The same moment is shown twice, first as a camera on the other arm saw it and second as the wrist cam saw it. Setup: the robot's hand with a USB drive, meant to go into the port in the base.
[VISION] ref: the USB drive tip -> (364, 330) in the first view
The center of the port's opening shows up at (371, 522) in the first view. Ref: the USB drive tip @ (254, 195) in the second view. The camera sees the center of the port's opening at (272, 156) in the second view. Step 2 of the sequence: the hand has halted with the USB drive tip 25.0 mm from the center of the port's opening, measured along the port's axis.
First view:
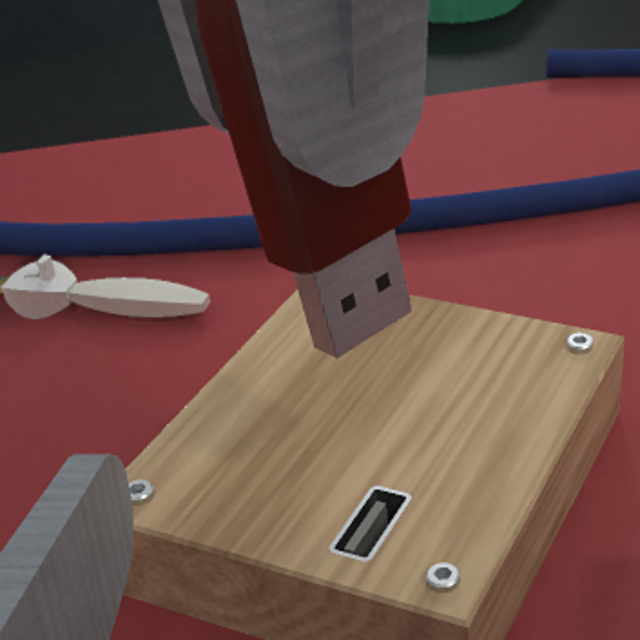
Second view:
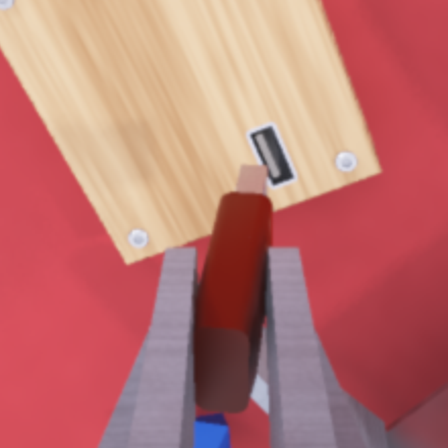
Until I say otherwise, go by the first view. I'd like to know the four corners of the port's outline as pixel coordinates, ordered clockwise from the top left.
(375, 488), (407, 497), (366, 558), (333, 549)
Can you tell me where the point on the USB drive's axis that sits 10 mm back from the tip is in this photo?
(345, 254)
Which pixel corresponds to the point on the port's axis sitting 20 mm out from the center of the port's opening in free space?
(356, 397)
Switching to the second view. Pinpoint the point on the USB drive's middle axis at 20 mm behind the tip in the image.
(240, 267)
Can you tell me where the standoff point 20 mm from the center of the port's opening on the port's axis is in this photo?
(276, 208)
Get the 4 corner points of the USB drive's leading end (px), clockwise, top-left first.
(240, 163), (268, 164), (266, 226), (240, 224)
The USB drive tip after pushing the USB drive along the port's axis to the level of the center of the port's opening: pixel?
(251, 131)
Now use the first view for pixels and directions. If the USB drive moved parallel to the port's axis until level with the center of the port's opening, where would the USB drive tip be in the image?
(381, 488)
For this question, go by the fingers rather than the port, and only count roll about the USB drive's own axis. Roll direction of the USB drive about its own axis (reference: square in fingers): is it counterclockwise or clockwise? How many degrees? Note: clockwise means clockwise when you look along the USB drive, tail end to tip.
0°
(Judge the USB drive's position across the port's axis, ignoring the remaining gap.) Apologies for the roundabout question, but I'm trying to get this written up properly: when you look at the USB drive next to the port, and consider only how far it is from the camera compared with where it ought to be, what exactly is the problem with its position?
It's too far from the camera
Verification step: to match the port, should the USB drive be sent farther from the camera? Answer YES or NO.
NO
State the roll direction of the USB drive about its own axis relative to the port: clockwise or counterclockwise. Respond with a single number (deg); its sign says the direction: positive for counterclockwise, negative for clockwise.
-23
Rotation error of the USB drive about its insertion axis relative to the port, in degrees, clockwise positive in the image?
+23
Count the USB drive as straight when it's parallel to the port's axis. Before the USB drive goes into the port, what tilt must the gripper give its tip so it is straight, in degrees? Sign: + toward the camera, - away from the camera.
-3°
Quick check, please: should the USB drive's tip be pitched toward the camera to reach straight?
No
